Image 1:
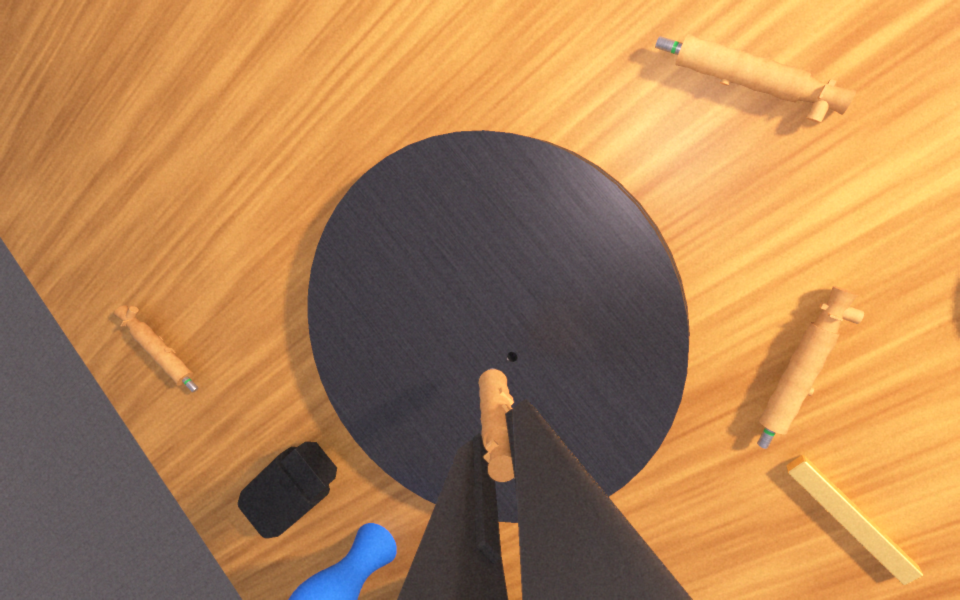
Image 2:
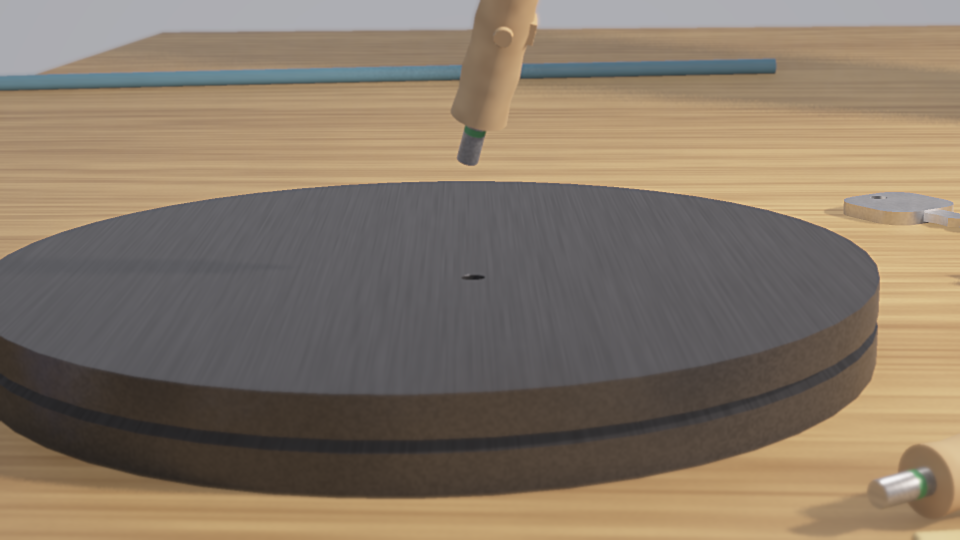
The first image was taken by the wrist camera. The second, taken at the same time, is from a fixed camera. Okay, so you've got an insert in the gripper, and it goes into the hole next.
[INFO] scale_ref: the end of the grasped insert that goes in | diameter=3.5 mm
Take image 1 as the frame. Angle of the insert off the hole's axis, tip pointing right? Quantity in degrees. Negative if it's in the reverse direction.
-22
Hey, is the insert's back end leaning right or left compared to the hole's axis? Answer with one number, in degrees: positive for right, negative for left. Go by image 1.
22
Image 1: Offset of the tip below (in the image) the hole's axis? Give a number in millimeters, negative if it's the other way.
-0.3
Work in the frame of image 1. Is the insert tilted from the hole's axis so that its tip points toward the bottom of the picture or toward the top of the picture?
up
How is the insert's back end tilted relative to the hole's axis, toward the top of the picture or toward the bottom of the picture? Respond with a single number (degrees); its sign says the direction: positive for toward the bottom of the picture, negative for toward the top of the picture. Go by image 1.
3
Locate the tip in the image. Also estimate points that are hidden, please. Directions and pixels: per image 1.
(491, 372)
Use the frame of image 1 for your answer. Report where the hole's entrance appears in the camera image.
(512, 356)
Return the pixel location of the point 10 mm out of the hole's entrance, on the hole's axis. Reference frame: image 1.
(503, 365)
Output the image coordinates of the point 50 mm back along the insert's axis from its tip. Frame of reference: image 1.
(501, 453)
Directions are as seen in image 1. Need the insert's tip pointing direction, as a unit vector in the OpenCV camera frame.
[-0.03, -0.28, 0.96]
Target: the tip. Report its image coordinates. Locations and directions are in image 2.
(467, 160)
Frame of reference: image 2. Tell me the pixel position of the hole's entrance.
(473, 277)
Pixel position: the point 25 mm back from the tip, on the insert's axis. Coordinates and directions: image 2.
(505, 16)
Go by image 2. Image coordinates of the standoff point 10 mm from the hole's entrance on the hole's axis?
(472, 216)
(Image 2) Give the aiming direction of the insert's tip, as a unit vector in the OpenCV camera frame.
[-0.23, 0.83, 0.50]
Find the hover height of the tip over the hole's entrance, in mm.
18.7 mm
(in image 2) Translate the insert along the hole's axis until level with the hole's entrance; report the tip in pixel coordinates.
(469, 275)
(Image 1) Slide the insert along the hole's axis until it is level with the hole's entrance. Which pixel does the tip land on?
(509, 355)
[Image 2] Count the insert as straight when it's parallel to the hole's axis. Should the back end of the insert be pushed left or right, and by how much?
Left, 14°
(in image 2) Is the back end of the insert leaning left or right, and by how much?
Right, 14°
